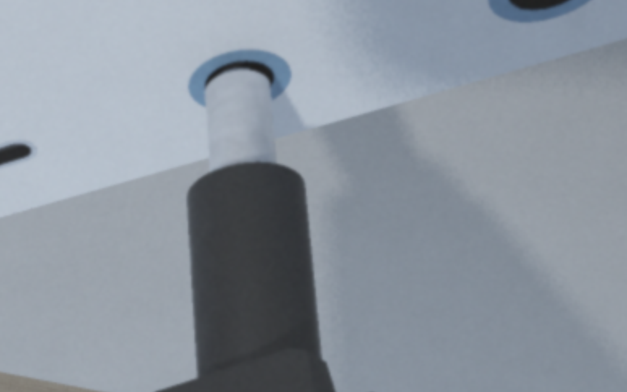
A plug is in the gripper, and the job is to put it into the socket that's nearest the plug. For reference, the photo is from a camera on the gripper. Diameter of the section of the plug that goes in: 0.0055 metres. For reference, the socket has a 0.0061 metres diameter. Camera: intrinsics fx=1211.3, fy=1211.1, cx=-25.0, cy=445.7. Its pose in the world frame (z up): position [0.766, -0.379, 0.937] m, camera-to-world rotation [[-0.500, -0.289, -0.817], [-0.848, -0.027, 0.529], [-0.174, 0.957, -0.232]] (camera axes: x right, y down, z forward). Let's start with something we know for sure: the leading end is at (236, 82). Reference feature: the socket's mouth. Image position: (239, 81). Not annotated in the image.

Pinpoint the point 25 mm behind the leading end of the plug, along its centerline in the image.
(257, 347)
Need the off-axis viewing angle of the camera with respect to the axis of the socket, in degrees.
55°
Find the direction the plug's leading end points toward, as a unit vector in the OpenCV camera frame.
[0.01, -0.94, 0.33]
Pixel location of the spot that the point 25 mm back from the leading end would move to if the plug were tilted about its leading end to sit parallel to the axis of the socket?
(257, 347)
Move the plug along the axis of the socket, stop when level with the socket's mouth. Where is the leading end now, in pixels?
(235, 69)
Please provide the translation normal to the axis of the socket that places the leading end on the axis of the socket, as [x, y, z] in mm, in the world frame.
[-1.8, 0.2, 0.0]
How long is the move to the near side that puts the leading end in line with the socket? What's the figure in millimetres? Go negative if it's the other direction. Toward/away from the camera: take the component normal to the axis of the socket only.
-2
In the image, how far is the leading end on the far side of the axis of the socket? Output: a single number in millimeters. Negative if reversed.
-2
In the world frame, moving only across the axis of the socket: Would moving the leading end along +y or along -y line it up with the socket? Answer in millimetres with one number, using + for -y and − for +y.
0
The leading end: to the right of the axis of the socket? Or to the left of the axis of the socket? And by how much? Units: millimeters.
0 mm
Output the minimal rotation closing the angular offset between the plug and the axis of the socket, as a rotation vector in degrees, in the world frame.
[0, 0, 0]
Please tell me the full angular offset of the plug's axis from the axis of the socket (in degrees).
0°
